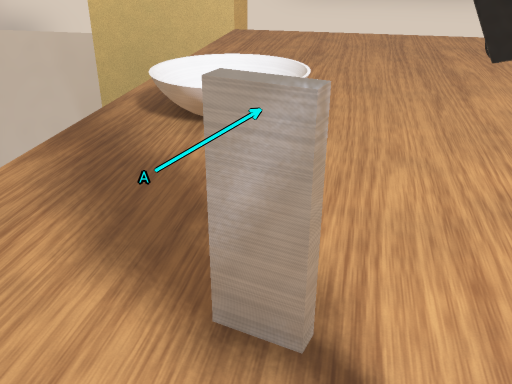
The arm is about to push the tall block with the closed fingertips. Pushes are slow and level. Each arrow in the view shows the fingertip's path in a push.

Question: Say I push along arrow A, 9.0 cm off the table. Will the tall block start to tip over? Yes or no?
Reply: Yes
